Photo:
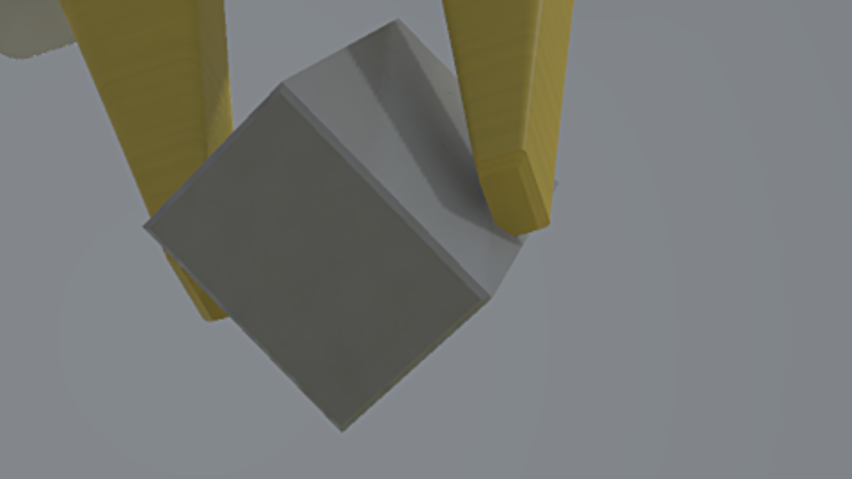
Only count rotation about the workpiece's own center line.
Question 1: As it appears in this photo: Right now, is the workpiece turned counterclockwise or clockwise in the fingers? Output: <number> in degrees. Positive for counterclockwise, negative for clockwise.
+28
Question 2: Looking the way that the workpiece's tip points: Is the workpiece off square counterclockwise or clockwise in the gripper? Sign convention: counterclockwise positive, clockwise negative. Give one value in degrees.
-28
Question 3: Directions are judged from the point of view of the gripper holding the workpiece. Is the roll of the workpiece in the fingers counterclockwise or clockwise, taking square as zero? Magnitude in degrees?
28 deg clockwise
